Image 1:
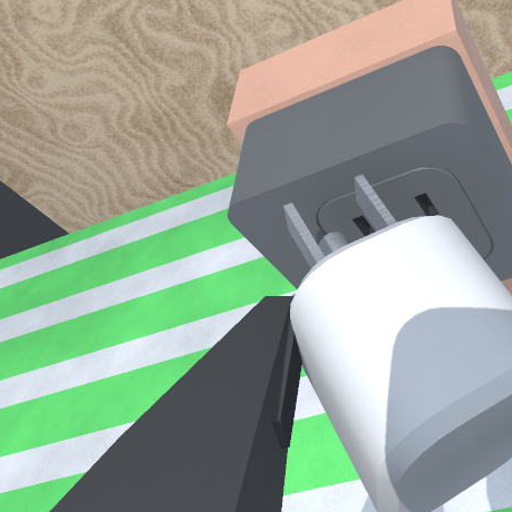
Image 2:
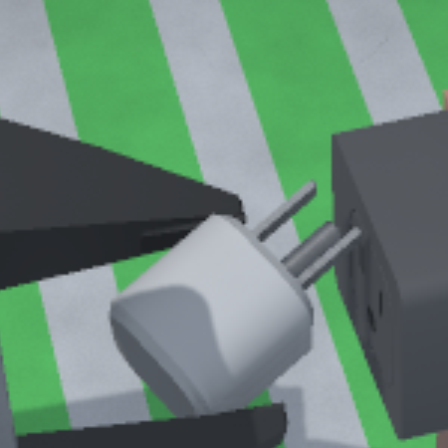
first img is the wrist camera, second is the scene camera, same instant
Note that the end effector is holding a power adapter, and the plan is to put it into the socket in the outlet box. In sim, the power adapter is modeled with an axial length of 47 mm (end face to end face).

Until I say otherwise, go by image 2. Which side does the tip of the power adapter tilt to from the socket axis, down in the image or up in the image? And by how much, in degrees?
up, 28°
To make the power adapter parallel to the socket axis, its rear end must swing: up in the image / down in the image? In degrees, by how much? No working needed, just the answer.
up, 28°
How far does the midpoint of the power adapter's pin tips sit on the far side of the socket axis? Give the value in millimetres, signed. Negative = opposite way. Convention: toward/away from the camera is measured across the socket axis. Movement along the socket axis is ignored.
-4.4
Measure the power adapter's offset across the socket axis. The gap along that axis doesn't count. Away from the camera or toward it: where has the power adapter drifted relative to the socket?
Toward it
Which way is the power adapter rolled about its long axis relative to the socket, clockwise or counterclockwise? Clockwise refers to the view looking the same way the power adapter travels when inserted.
clockwise
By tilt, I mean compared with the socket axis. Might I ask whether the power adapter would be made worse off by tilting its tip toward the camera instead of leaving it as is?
No
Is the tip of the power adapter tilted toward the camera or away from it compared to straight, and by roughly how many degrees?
Away from the camera, 4°
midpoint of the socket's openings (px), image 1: (408, 234)
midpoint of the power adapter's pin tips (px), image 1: (326, 219)
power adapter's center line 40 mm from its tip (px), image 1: (449, 411)
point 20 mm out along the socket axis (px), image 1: (413, 322)
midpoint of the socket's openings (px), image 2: (371, 298)
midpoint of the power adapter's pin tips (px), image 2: (336, 218)
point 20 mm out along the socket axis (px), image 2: (272, 320)
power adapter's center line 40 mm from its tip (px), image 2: (181, 353)
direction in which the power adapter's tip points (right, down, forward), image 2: [0.74, -0.64, 0.19]
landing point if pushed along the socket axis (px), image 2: (357, 214)
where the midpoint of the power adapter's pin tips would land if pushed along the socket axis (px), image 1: (328, 202)
